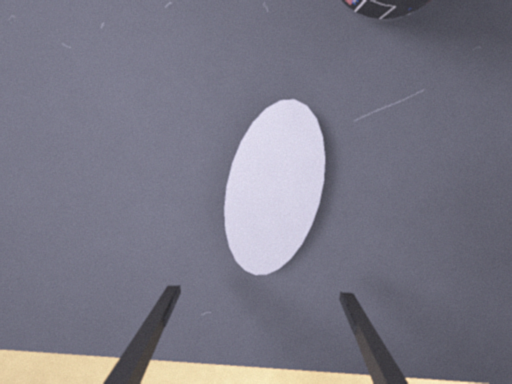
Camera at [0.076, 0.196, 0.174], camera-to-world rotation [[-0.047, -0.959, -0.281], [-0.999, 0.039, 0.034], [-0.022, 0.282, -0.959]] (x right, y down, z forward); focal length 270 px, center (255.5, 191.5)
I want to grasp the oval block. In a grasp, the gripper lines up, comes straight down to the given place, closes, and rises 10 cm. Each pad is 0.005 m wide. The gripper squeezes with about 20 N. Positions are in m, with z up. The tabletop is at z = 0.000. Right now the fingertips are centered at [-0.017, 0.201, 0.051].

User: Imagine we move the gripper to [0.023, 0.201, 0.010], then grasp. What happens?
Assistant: It's held firmly, and lifts cleanly.

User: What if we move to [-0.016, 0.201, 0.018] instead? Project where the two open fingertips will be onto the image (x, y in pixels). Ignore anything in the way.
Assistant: [195, 256] and [325, 262]
